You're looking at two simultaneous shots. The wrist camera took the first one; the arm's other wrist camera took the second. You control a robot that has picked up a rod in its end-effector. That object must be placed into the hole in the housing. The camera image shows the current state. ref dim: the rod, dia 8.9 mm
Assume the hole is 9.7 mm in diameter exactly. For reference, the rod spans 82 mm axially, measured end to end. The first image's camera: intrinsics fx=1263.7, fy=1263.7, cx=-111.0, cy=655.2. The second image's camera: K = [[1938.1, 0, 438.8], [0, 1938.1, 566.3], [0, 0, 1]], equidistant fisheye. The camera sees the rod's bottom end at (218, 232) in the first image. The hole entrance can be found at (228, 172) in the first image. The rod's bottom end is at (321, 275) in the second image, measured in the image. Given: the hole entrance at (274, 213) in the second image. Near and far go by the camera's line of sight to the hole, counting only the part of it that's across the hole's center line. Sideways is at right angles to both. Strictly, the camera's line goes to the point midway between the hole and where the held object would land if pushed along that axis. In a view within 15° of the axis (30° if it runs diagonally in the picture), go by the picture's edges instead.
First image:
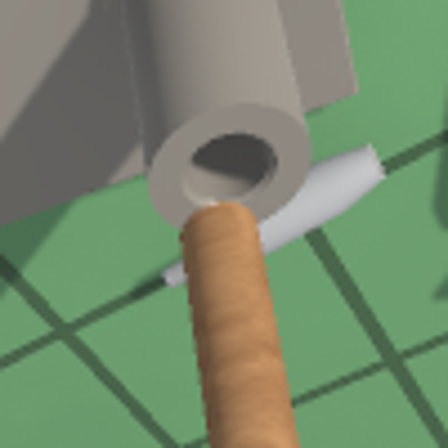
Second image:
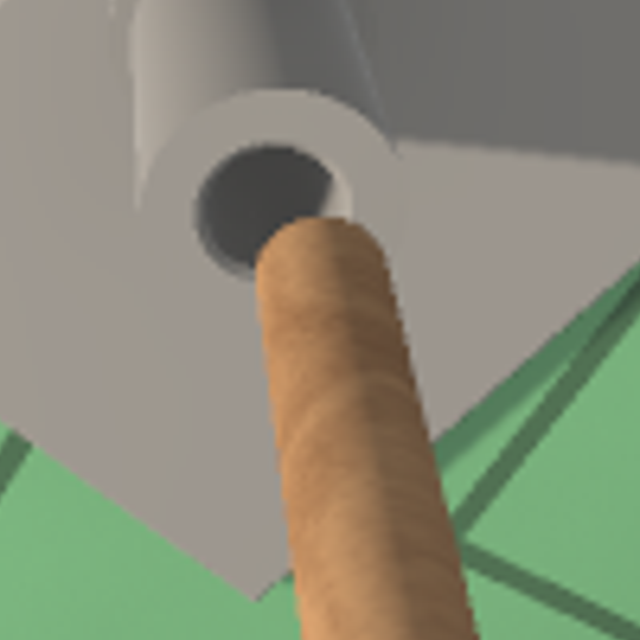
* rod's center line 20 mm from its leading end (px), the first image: (239, 359)
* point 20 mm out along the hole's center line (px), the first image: (252, 296)
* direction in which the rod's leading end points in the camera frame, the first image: [0.02, -0.86, 0.50]
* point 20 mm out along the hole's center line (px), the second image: (301, 356)
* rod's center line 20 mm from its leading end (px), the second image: (352, 441)
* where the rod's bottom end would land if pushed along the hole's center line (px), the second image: (310, 224)
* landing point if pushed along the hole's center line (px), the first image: (210, 186)
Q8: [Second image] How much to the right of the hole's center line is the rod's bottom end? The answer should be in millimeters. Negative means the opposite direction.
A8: 2
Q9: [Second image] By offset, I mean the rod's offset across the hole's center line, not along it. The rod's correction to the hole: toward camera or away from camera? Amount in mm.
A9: Toward camera, 1 mm.
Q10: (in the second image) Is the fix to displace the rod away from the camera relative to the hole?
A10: No
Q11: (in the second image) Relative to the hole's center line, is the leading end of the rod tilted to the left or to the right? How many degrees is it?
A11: 1.0 degrees right
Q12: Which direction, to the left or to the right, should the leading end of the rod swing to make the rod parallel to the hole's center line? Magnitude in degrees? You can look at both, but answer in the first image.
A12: 0.5 degrees left
